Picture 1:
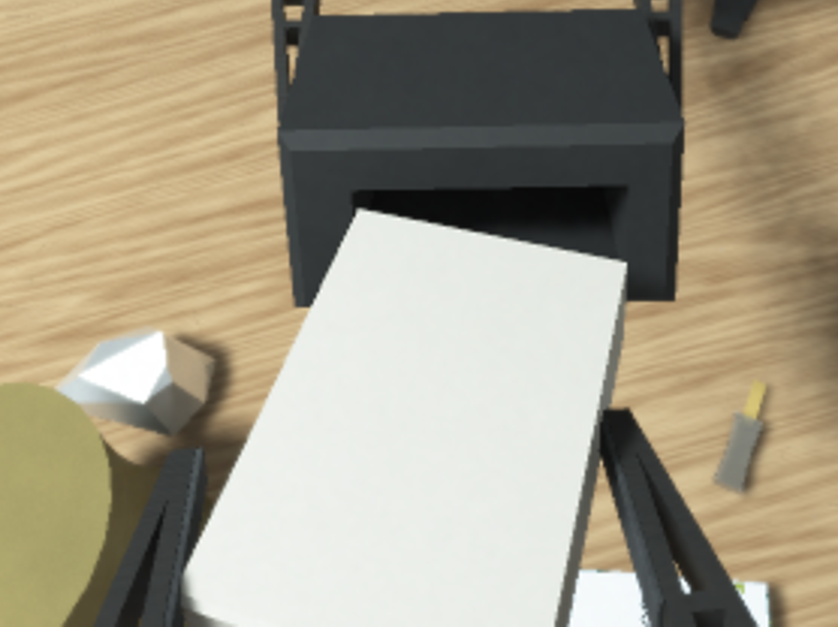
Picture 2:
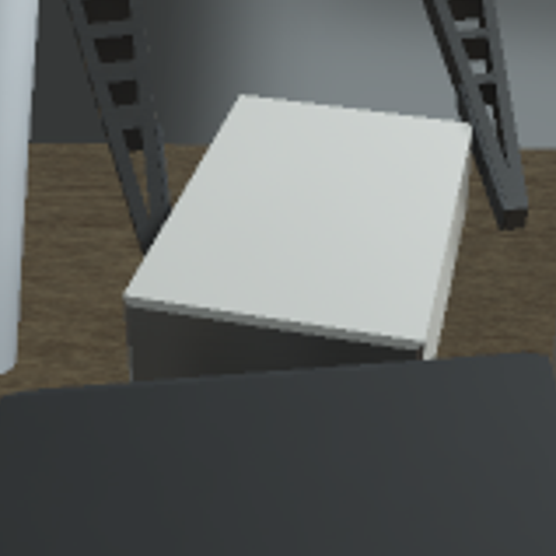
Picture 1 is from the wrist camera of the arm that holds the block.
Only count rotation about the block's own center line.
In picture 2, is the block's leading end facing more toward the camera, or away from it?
Toward
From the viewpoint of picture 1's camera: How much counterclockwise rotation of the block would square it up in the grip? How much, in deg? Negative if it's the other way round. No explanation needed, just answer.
-4
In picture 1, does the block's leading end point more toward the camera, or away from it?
Away
